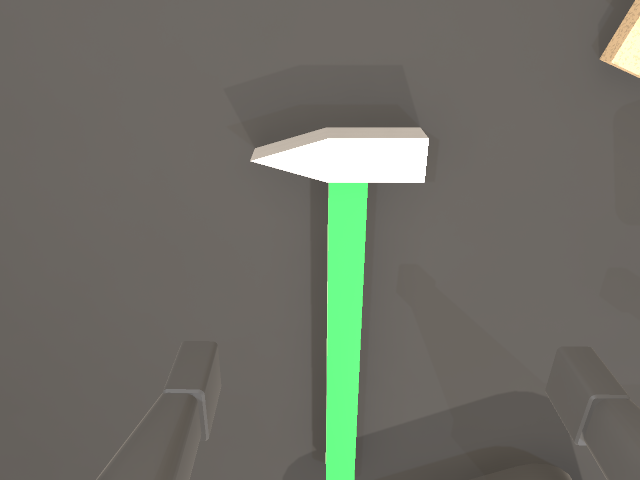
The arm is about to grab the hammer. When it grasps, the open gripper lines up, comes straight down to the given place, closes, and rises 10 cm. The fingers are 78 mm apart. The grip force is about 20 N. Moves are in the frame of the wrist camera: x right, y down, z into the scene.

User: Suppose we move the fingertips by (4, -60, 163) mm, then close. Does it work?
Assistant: Yes.
